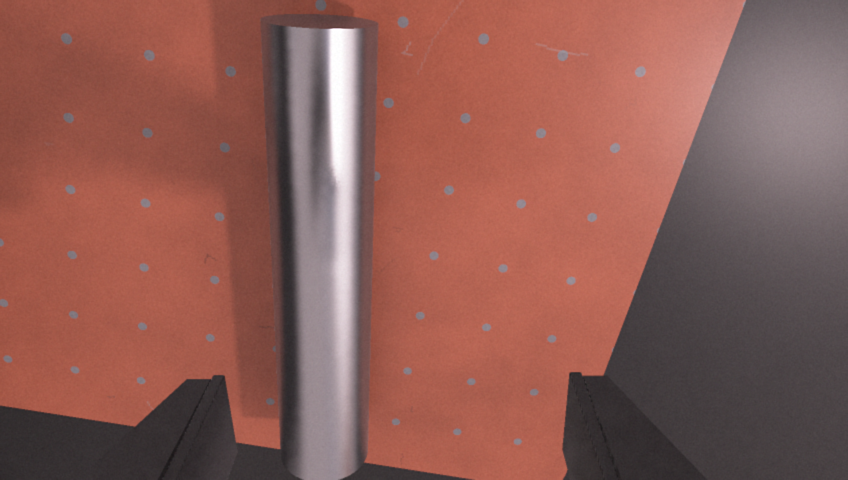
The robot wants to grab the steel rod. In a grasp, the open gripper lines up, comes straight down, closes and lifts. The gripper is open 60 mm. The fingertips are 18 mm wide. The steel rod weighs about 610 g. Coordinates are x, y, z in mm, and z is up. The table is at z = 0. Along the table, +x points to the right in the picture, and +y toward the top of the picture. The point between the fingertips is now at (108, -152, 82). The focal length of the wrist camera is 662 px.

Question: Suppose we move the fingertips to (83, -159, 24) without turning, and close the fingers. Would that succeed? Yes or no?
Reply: No

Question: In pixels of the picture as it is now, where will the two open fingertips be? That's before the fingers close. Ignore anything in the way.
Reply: (203, 289) and (429, 287)

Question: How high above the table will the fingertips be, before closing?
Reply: 24 mm
